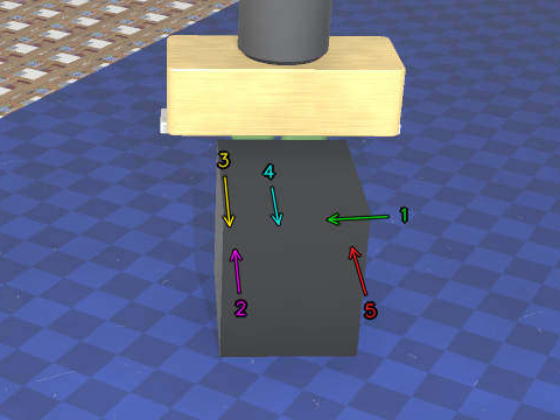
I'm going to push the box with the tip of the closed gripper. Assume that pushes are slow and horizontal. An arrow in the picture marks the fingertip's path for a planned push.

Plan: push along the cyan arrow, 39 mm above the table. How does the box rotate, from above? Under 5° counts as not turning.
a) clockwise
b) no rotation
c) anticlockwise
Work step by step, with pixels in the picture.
The push goes from (272, 187) to (278, 224).
In the picture, it goes mostly down.
The center of mass is at (284, 244).
The push's line passes through the center of mass.
Pushing down, through the center of mass, slides it with almost no turn.
Answer: b
